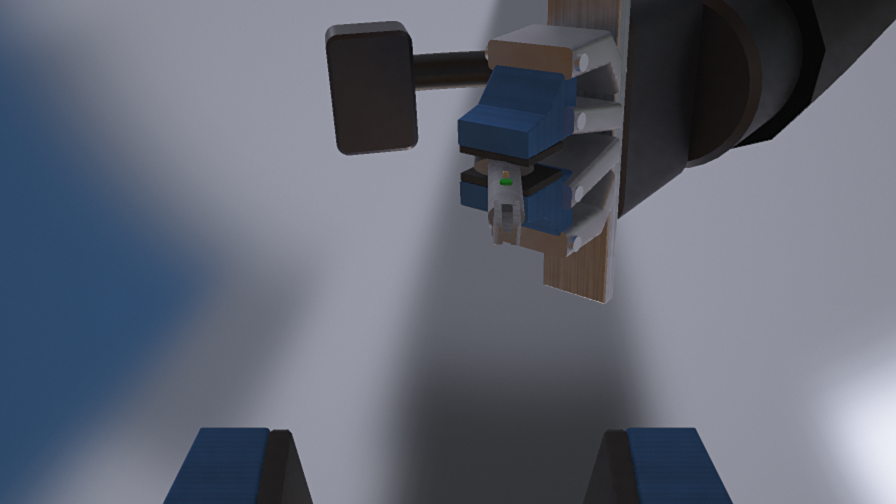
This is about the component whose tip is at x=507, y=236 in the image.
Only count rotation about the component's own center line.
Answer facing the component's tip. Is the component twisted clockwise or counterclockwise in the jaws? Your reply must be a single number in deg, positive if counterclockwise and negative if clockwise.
-4
